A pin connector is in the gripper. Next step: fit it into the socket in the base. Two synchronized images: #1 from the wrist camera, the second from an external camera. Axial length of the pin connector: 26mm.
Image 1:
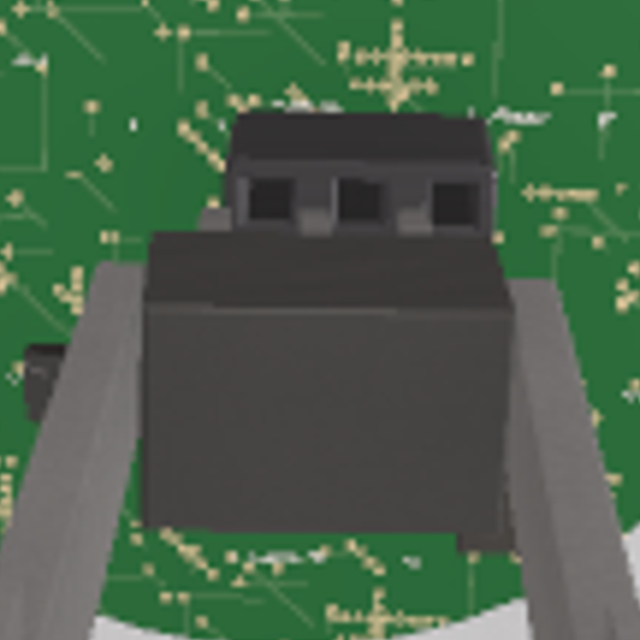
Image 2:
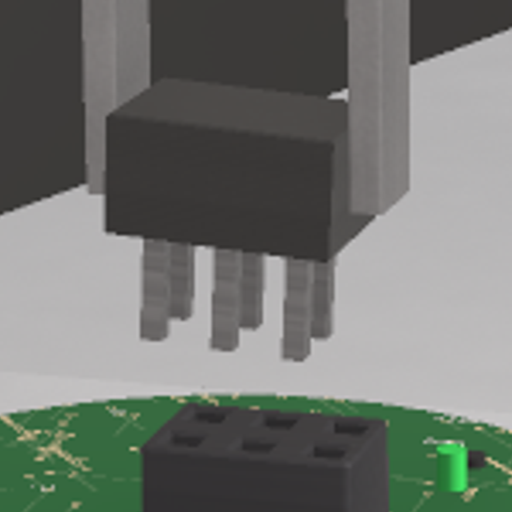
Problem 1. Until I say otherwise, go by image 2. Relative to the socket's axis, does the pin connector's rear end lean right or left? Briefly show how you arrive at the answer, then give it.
Leading end at [236, 336]
20 mm back along its center line: [243, 158]
If it were straight, that would be at [233, 157]
The difference has a component of 10.2 px right
At about 9.39 px/mm, that's 10.2 / 9.39 = 1.1 mm
Its rear end leans asin(1.1 / 20) = 3° that way, so its leading end points left
Final answer: Right
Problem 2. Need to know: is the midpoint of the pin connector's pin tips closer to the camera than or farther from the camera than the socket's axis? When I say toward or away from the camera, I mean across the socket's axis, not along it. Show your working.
Image 2: leading end at [236, 336], socket at [265, 432]
Image 1: leading end at [312, 268], socket at [358, 247]
Let g be the gap along the axis, d the offset away from image 2's camera, and s the offset to the right in image 2
s ≈ -2.9 mm
In image 2 it looks 10.4 mm out along the axis: 0.95 g + 0.33 d = 10.4
In image 1 it looks 1.7 mm out along the axis: 0.4 g - 0.88 d - 0.26 s = 1.7
Solving: g = 9.8 mm, d = 3.4 mm
Final answer: Farther
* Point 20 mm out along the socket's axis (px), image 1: [358, 352]
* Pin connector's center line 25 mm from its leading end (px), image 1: [324, 421]
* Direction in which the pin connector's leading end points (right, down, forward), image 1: [-0.03, -0.28, 0.96]
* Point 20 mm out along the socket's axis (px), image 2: [262, 254]
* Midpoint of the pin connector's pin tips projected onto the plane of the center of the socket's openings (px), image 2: [238, 422]
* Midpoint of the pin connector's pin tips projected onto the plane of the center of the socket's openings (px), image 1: [315, 221]
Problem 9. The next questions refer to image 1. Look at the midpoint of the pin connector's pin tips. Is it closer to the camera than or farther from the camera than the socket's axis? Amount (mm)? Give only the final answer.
Closer, 2.3 mm
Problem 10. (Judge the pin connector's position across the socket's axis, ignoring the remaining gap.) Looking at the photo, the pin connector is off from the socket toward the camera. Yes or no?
Yes
